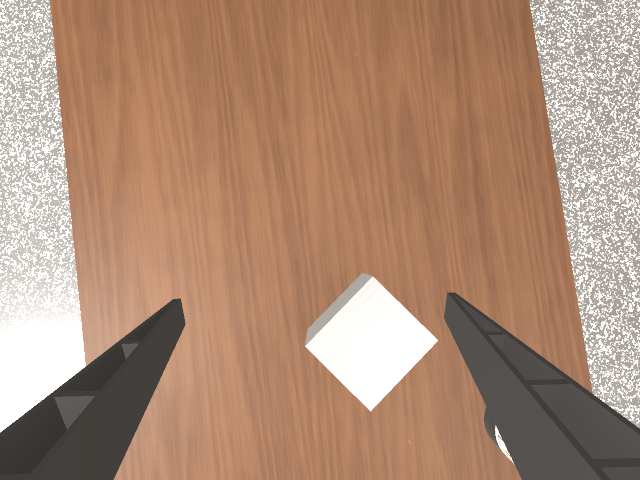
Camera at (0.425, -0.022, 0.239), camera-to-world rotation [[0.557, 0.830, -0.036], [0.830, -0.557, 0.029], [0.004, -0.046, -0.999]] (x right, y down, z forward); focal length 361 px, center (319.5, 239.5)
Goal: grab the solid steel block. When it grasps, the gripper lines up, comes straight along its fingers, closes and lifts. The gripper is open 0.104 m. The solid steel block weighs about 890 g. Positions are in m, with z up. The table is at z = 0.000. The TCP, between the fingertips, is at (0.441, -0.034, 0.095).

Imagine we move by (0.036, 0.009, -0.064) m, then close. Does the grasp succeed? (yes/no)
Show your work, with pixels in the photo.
Open fingertips: (273, 337) and (455, 333)
Their height above the table: 0.030 m
Way in: clear.
The fingers overlap it by 0.020 m from their tips.
Width at the pads: 0.070 m
Once gripped, the pads press on it head-on.
Weight: about 890 g
Center of mass: (366, 334)
The pads can hold that.
Answer: yes

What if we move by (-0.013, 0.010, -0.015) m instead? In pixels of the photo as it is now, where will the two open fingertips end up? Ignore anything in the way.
(198, 269) and (434, 263)

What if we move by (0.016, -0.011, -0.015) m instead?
(193, 350) and (432, 345)
